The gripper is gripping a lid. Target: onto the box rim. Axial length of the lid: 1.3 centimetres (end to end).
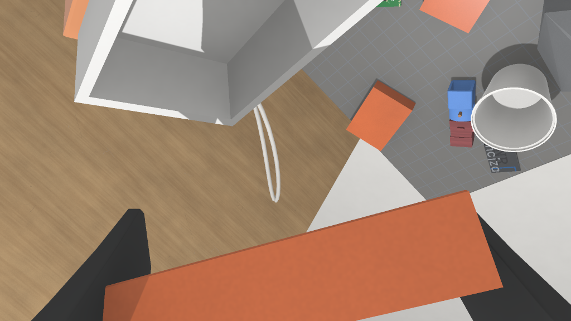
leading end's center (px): (291,244)
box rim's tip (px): (212,53)
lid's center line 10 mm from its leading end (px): (304,298)
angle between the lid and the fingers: 54 deg
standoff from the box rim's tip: 31.6 mm
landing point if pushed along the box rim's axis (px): (275,95)
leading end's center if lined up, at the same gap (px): (222,236)

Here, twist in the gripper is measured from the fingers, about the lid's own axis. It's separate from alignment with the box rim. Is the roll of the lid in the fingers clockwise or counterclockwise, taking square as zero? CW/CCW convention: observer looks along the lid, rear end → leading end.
counterclockwise

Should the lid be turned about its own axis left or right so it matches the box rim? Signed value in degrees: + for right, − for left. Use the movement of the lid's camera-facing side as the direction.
-43

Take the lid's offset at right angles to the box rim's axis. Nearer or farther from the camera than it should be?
farther

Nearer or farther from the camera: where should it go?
nearer

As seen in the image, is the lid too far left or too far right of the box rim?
Too far right

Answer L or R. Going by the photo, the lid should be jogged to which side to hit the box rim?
L

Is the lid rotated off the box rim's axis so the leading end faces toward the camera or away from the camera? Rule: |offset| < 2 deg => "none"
toward
